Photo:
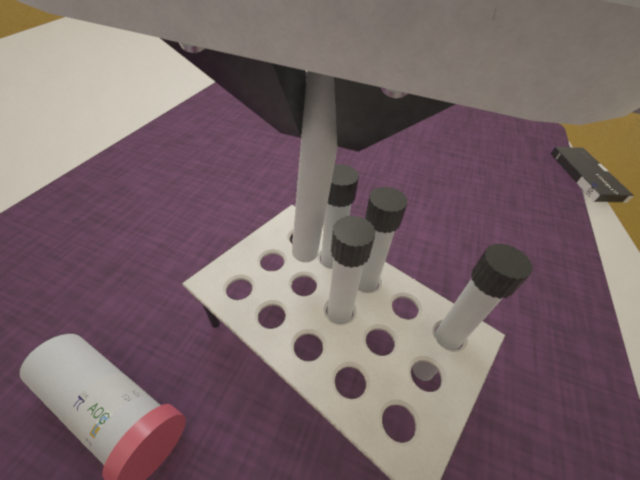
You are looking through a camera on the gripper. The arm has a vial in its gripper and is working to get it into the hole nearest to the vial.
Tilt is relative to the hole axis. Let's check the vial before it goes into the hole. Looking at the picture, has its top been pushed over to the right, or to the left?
Right
